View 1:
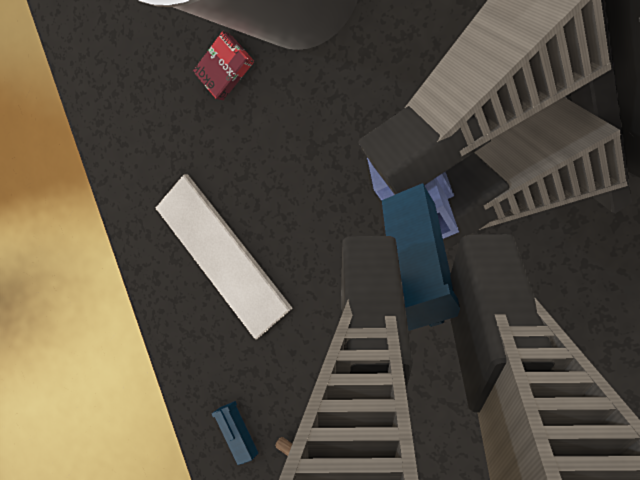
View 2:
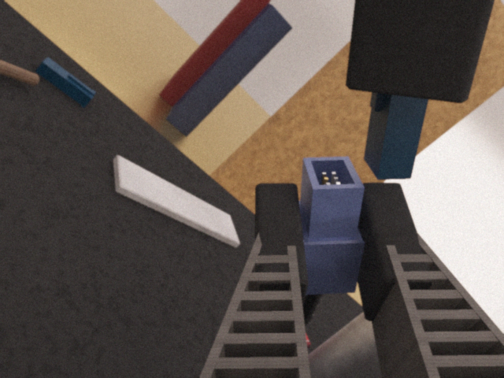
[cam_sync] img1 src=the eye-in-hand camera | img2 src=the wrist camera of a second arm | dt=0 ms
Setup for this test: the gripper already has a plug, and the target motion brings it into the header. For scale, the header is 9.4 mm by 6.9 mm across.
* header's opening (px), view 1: (425, 230)
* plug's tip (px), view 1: (408, 200)
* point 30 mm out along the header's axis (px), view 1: (459, 350)
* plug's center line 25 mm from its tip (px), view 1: (425, 301)
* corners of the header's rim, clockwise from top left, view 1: (399, 229), (439, 212), (450, 230), (411, 247)
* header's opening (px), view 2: (331, 171)
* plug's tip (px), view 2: (386, 169)
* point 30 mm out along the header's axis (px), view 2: (351, 9)
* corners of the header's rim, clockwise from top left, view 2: (310, 160), (343, 159), (355, 183), (319, 185)
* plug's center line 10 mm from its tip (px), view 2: (394, 121)
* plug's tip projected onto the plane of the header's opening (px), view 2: (385, 171)
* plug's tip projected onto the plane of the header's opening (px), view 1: (407, 199)
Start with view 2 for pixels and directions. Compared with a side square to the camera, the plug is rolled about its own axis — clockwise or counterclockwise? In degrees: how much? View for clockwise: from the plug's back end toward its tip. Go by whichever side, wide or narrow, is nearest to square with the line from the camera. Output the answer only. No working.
counterclockwise, 23°
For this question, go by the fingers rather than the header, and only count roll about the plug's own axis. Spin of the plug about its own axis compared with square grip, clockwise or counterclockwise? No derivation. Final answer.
counterclockwise
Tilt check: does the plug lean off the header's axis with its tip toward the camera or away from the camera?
toward
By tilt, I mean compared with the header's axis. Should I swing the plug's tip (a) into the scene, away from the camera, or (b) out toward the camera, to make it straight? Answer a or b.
a
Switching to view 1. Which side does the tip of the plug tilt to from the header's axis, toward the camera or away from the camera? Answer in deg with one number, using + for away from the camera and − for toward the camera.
0
